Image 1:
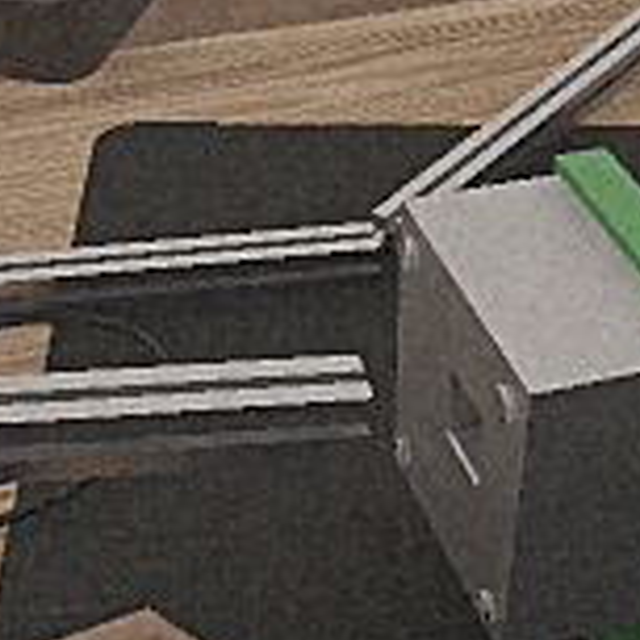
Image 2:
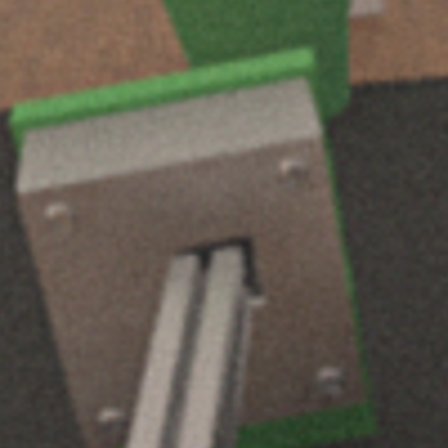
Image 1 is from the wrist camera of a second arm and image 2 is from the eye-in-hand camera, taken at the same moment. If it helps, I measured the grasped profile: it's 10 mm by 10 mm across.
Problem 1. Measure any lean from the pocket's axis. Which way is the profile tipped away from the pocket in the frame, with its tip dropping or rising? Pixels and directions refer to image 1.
dropping
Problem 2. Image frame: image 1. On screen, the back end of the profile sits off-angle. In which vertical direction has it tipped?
Up
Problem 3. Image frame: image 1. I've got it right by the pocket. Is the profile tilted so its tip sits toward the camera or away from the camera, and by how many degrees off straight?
Tip toward the camera, 2°
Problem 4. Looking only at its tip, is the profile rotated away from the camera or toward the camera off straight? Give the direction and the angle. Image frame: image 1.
Toward the camera, 2°
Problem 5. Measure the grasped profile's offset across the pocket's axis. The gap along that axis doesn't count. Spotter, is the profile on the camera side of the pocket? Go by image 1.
Yes
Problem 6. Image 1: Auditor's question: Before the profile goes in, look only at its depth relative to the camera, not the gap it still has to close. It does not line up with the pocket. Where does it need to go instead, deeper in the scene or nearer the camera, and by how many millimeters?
Deeper in the scene, 4.0 mm
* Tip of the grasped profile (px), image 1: (363, 405)
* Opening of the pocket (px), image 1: (464, 427)
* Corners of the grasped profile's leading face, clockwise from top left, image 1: (358, 354), (373, 397), (368, 456), (352, 412)
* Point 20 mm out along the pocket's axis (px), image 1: (331, 454)
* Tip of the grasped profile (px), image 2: (212, 283)
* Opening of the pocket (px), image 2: (221, 276)
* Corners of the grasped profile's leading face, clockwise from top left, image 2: (172, 258), (238, 247), (252, 307), (187, 318)
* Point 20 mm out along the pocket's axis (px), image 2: (228, 338)
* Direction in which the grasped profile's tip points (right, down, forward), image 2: [0.04, -0.41, 0.91]
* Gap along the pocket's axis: 15.1 mm
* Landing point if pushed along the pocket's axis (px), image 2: (208, 238)
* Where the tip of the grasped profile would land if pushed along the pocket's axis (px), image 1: (464, 385)
